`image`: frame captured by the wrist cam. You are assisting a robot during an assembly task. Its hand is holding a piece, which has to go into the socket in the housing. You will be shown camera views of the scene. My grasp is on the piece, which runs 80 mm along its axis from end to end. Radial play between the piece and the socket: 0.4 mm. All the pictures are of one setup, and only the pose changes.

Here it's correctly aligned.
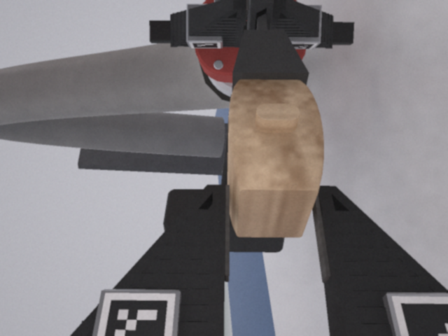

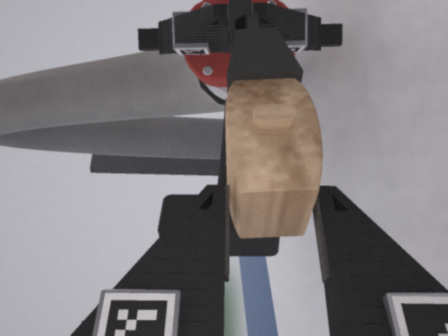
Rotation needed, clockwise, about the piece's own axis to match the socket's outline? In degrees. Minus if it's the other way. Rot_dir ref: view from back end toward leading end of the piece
-1
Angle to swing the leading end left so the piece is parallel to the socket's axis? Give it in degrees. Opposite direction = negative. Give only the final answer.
-3
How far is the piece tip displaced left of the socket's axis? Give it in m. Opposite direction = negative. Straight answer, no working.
-0.0045
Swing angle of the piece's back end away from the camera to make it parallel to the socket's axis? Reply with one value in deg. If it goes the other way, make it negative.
-1
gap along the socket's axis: 0.0003 m

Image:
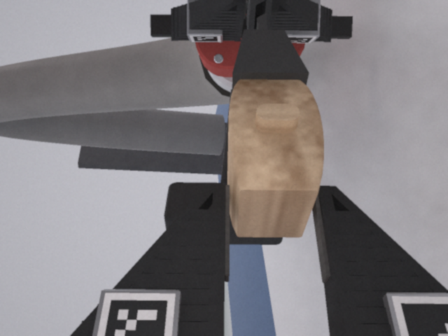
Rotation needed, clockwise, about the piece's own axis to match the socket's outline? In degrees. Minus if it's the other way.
0
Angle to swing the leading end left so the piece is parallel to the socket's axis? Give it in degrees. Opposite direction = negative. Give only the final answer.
0
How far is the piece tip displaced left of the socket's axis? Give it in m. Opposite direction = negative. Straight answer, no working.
0.0001
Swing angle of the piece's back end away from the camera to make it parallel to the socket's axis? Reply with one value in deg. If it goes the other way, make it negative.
0
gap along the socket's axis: 0.0067 m

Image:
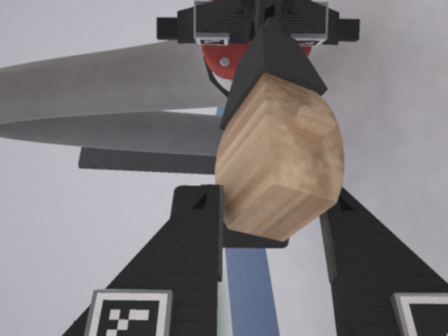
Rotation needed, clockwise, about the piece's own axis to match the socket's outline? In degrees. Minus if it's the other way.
-25
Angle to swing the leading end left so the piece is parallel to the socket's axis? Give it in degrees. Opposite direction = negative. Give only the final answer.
0
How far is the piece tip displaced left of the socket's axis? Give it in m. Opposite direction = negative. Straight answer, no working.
0.0021
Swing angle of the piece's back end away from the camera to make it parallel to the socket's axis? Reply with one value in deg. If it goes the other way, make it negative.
0
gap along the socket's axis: 0.0046 m

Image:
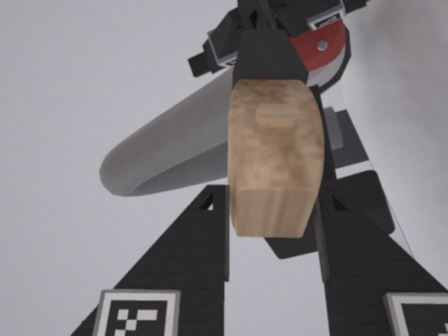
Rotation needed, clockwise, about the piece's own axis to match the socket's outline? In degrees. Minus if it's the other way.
-28
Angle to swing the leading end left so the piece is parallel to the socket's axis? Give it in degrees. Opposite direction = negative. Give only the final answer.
2
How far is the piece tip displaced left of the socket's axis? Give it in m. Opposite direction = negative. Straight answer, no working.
-0.0002
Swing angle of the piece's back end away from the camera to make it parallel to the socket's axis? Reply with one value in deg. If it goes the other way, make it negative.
-1
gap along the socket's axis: 0.0020 m

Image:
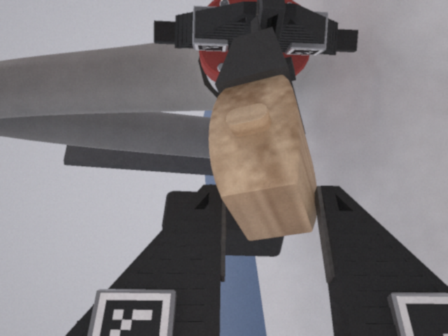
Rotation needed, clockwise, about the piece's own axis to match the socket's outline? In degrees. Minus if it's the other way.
21
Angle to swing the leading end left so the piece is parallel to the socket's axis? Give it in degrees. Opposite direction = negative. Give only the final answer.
0
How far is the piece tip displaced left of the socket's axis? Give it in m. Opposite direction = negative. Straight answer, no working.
0.0045
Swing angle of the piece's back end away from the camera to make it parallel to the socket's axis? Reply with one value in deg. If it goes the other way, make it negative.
1
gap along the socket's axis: 0.0002 m

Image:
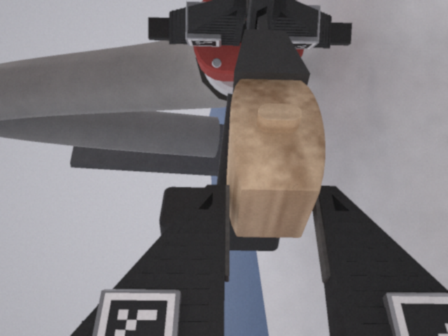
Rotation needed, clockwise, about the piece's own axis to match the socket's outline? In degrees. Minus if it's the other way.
0
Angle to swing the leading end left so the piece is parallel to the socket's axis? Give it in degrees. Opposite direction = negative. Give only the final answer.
0
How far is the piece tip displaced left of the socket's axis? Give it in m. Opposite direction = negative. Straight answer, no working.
0.0000
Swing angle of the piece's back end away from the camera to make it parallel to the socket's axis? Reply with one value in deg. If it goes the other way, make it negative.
0
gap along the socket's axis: 0.0033 m

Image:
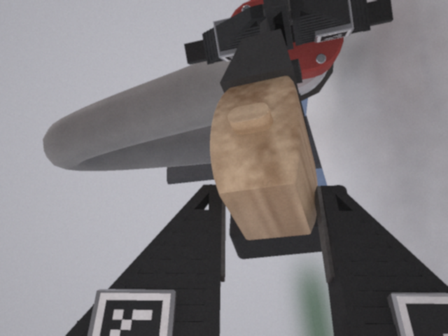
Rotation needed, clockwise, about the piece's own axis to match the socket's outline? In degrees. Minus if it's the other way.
4
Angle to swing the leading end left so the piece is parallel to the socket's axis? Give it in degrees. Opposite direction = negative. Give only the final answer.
3
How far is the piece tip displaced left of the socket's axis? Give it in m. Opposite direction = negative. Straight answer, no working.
0.0047
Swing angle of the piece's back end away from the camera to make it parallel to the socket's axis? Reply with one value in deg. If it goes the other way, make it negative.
2
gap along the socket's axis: 0.0006 m
